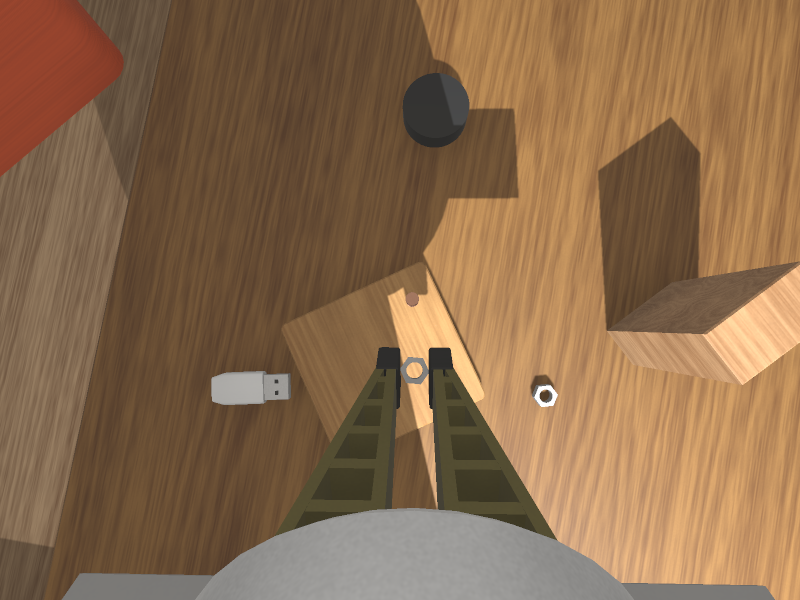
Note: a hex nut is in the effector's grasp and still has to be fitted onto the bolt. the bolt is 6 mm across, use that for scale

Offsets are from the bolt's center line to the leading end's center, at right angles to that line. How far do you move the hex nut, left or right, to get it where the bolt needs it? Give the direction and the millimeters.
0.9 mm left
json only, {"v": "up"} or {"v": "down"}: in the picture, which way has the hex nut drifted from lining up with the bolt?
{"v": "down"}
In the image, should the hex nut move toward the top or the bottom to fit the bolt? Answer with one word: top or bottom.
top
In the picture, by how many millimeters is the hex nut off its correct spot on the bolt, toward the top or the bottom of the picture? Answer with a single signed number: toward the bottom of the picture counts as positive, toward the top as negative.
+28.6 mm
